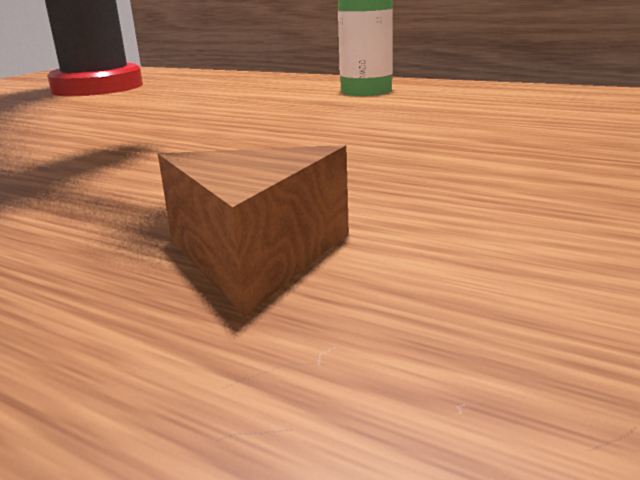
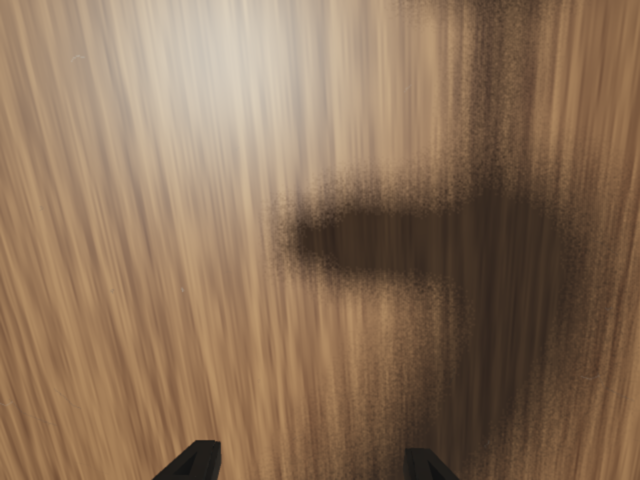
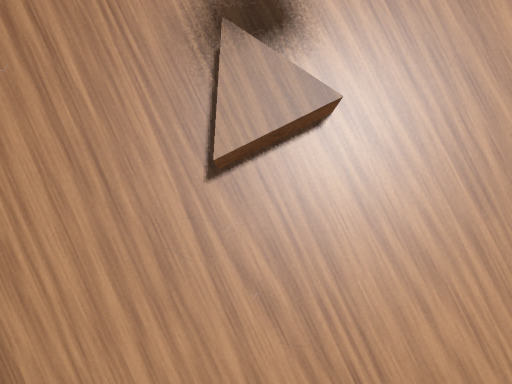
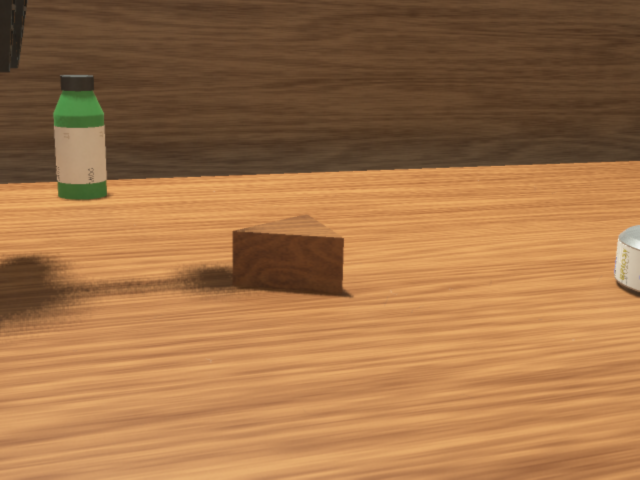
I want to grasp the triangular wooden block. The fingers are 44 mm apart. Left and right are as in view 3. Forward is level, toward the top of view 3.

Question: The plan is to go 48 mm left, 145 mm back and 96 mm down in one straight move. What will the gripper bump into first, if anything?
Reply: Nothing
